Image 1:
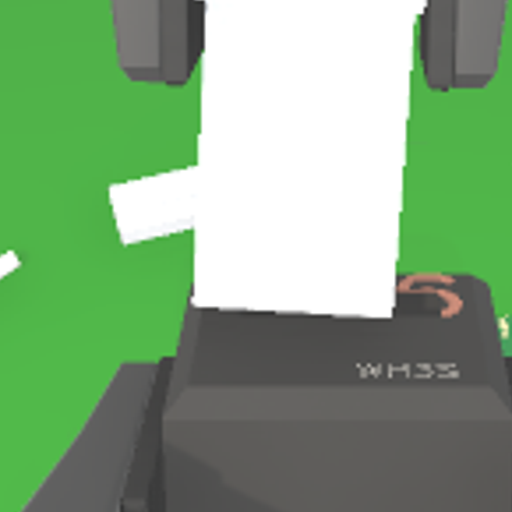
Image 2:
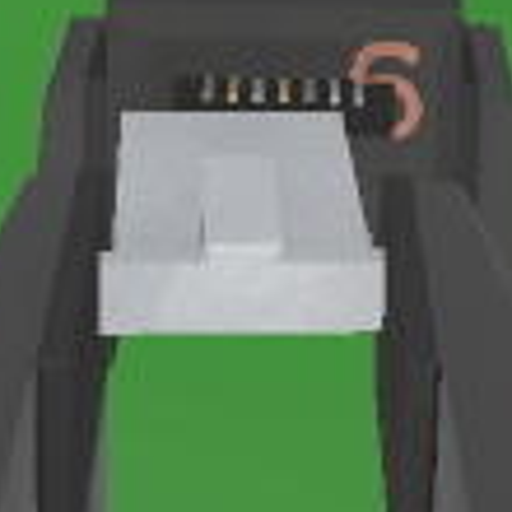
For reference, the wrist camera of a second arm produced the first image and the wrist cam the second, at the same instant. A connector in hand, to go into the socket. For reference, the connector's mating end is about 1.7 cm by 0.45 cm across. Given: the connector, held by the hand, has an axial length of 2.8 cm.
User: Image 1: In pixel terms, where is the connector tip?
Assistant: x=293, y=305
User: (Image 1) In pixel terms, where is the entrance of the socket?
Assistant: x=339, y=303
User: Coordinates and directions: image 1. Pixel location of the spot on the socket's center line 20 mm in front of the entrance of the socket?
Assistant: x=339, y=87
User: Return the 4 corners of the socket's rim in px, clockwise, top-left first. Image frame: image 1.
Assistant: x=242, y=290, x=437, y=290, x=441, y=316, x=238, y=316
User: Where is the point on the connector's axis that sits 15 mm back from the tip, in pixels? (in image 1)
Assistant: x=303, y=136
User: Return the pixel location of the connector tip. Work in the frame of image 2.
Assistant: x=231, y=137
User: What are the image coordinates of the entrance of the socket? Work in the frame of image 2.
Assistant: x=283, y=107
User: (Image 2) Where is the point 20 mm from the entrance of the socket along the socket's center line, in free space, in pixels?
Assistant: x=279, y=243
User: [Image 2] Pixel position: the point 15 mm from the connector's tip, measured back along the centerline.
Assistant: x=237, y=215
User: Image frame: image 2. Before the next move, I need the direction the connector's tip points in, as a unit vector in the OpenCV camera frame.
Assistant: [-0.09, -0.28, 0.95]
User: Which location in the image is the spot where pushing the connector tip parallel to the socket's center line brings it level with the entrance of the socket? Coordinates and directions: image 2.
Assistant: x=231, y=131
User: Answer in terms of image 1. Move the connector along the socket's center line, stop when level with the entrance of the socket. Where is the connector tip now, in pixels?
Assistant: x=293, y=314
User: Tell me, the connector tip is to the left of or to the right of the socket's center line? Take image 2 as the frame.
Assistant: left
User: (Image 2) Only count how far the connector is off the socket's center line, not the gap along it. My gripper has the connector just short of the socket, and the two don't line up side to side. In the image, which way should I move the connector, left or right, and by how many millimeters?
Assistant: Right, 4 mm
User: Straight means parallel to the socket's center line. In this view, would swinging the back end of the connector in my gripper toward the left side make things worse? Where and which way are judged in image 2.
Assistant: No
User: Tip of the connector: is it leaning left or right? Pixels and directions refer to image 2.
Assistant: Left.
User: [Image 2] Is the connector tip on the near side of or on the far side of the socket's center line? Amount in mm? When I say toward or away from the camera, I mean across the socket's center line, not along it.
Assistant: 2 mm to the far side
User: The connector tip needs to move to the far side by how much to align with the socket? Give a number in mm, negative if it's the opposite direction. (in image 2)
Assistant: -2
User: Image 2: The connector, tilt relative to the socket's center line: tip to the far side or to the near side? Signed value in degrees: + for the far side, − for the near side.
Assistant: 7.5
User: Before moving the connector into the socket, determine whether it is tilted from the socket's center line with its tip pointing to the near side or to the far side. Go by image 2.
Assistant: far side
